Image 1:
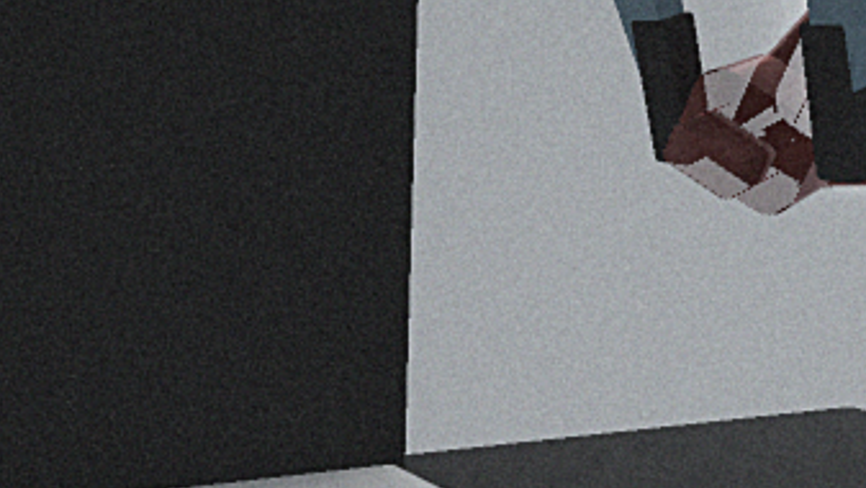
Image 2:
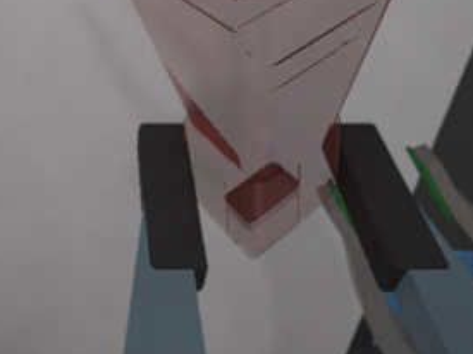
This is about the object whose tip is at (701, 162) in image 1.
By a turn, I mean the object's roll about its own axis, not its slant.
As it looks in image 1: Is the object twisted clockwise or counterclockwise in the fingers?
clockwise

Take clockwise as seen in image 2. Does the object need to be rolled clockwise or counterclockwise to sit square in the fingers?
clockwise

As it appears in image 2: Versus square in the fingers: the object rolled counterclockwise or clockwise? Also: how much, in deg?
30° counterclockwise
